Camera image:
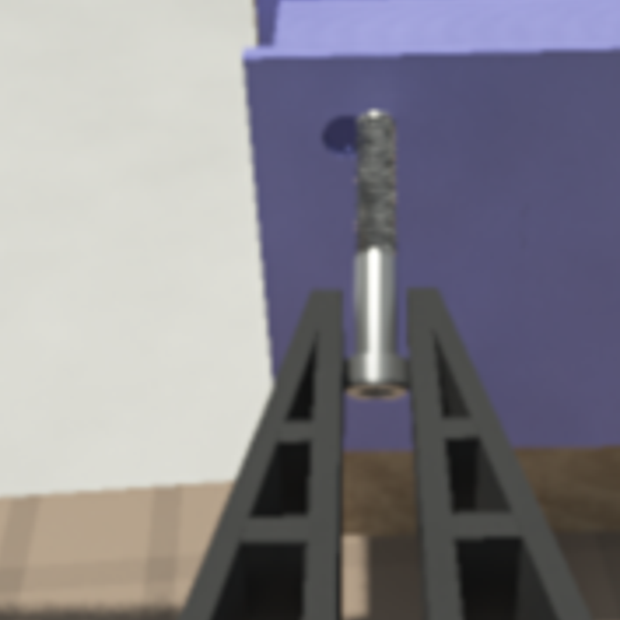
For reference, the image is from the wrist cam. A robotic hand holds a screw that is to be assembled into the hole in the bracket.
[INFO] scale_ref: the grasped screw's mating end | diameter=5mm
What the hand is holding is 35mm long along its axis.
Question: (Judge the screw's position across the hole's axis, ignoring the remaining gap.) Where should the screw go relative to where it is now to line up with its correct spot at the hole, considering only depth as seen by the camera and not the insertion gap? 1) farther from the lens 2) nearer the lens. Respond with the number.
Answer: 1
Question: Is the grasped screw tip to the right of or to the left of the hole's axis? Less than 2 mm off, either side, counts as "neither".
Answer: right
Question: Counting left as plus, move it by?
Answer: 3.7 mm
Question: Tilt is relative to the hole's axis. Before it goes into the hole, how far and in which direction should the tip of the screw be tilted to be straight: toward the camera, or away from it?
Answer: 33° away from the camera
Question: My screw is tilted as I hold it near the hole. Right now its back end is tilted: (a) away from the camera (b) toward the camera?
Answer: a
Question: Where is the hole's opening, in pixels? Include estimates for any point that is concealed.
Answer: [347, 136]
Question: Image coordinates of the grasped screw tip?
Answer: [376, 120]
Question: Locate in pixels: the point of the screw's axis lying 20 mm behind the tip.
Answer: [376, 270]
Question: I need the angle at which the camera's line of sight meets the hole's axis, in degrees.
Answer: 30
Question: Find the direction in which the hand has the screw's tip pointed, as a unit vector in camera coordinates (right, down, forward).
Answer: [0.01, -0.91, 0.40]
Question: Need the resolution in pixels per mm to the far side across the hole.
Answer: 6.7
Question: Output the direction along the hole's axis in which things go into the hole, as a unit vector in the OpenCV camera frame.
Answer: [0.00, -0.55, 0.83]
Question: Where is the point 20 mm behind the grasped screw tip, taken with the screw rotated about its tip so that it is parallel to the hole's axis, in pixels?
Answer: [379, 210]
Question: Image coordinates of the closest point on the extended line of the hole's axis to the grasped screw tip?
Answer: [347, 151]
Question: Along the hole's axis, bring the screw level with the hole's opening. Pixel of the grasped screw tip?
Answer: [375, 106]
